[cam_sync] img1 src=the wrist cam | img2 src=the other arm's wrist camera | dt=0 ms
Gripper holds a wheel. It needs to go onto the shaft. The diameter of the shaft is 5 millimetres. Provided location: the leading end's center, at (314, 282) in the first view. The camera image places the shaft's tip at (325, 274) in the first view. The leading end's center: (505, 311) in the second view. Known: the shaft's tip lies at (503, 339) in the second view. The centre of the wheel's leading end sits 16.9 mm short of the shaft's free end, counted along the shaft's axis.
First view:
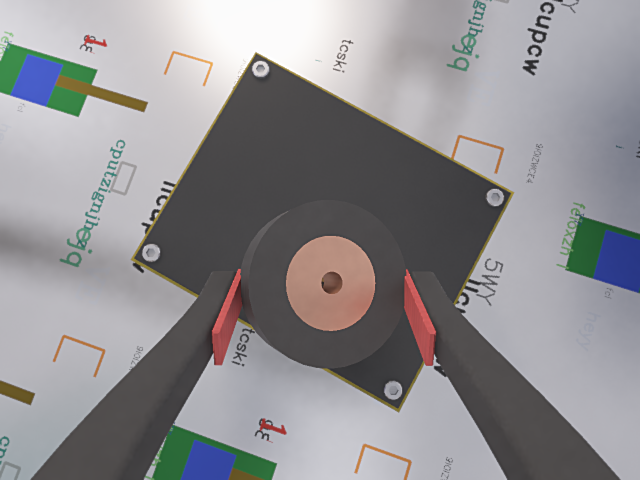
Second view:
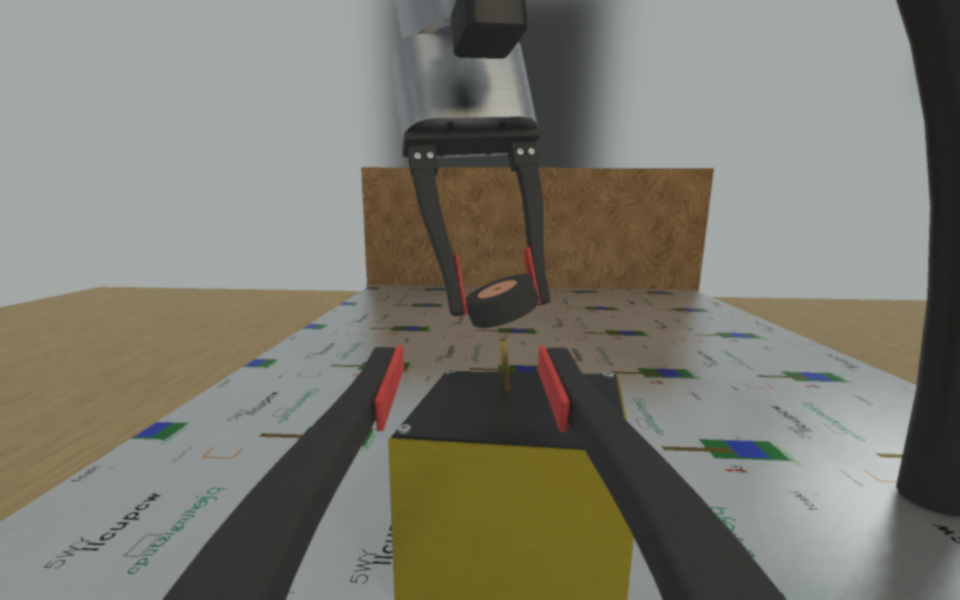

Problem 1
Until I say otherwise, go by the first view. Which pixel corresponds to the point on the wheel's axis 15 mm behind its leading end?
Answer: (331, 282)
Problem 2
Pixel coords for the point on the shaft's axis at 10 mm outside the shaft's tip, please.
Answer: (325, 274)
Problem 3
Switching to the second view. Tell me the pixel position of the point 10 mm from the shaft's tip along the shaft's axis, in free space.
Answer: (502, 324)
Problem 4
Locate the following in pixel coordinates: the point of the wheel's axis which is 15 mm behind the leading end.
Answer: (497, 290)
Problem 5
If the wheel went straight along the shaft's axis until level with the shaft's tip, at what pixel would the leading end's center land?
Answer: (507, 338)
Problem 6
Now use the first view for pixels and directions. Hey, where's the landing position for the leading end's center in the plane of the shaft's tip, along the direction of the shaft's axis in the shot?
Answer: (314, 281)
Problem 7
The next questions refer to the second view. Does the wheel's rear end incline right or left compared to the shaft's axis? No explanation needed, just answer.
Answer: Left
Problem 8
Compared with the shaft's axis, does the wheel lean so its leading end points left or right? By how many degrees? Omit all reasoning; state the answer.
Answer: Right, 17°
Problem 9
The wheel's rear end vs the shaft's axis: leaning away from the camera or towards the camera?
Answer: Towards
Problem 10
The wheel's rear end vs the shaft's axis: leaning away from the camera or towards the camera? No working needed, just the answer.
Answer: Towards
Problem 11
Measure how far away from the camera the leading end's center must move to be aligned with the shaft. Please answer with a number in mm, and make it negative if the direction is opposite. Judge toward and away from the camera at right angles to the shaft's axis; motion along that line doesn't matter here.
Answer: -3
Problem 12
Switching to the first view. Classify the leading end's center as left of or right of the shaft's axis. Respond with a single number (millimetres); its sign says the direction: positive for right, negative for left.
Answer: -4
